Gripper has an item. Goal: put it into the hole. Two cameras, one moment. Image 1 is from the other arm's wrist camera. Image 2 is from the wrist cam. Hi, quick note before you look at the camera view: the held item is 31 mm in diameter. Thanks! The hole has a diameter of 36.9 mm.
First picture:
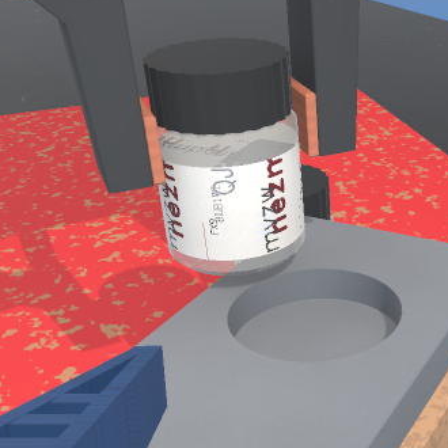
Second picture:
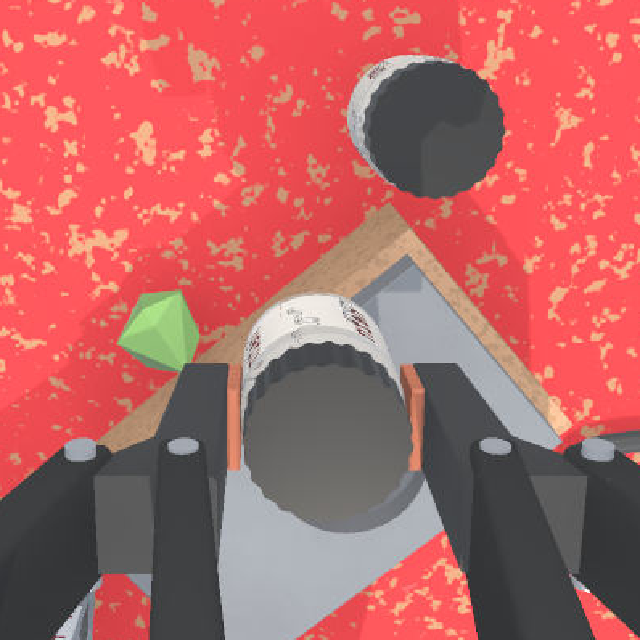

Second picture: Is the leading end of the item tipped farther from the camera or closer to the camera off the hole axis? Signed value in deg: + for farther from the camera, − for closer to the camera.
0.0
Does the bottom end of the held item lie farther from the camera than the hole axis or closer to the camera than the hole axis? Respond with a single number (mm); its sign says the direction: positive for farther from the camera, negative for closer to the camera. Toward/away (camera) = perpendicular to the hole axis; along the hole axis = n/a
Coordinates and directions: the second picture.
-28.2
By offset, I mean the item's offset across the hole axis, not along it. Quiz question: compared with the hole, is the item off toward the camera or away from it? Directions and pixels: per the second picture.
Toward it
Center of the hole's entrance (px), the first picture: (315, 310)
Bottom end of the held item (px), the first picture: (238, 247)
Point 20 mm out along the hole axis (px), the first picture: (309, 225)
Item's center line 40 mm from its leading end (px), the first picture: (219, 76)
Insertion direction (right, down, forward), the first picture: [0.01, 0.87, 0.49]
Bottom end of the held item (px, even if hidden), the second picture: (314, 357)
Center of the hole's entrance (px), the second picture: (347, 461)
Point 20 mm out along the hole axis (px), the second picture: (356, 504)
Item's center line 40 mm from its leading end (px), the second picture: (326, 434)
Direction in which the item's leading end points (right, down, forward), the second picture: [0.00, -0.23, 0.97]
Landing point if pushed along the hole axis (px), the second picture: (313, 350)
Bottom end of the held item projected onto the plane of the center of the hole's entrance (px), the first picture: (240, 264)
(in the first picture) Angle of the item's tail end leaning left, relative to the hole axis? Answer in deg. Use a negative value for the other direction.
0.0
